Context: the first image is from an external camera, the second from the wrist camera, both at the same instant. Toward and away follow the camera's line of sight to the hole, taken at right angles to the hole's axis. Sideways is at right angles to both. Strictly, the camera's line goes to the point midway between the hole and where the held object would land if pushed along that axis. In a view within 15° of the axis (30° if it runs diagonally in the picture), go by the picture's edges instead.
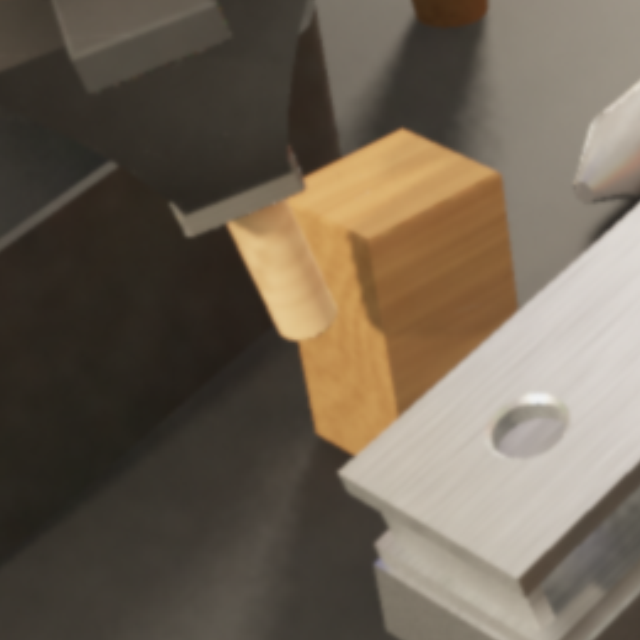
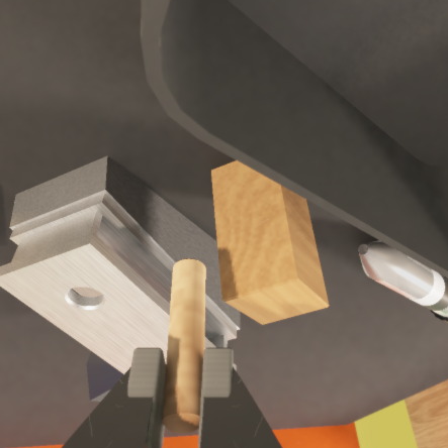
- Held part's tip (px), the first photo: (310, 323)
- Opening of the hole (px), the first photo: (527, 426)
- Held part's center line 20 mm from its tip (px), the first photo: (265, 229)
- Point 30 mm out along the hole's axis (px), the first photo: (470, 285)
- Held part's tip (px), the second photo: (189, 266)
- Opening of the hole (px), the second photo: (85, 298)
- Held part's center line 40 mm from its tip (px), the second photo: (183, 401)
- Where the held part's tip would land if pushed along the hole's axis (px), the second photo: (190, 253)
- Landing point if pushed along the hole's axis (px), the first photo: (320, 344)
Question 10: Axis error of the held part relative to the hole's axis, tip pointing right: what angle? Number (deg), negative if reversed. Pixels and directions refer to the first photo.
0
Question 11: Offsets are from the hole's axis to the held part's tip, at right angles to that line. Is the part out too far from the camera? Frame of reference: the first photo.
Yes
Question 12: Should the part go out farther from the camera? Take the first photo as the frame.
No
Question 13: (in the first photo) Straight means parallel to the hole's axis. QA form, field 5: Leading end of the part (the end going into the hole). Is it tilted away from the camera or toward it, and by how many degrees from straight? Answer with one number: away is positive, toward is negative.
-3°
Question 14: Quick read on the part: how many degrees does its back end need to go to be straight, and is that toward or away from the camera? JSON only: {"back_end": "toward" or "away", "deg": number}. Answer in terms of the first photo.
{"back_end": "toward", "deg": 3}
